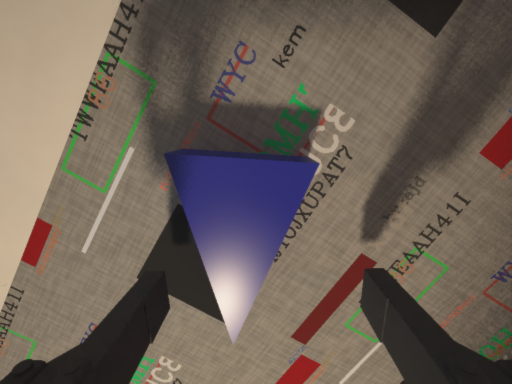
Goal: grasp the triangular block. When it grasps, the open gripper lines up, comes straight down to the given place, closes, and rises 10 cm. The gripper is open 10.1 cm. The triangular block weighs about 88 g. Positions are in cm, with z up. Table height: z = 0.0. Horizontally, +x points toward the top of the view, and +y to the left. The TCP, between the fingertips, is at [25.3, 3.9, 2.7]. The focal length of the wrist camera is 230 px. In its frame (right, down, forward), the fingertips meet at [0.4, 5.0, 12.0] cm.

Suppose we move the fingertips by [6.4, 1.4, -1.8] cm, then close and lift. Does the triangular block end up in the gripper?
Yes

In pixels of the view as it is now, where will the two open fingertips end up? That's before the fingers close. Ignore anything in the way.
[142, 164] and [334, 159]

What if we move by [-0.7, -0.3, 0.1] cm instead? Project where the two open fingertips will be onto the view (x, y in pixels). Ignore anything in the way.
[174, 302] and [368, 300]

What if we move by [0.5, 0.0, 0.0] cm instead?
[166, 281] and [363, 279]

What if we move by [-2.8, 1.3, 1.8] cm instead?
[133, 363] and [343, 362]

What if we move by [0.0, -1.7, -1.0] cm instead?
[203, 278] and [384, 276]

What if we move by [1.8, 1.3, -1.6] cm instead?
[153, 243] and [330, 241]
